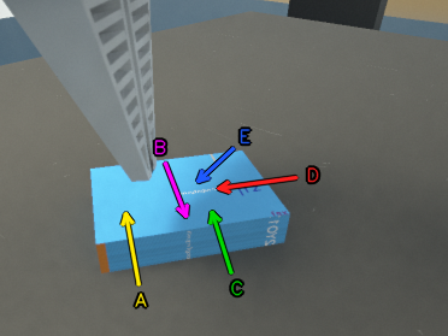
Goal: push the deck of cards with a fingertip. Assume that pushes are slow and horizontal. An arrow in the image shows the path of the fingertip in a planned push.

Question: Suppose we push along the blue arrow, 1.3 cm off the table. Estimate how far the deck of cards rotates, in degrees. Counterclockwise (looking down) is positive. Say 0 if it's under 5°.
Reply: -17
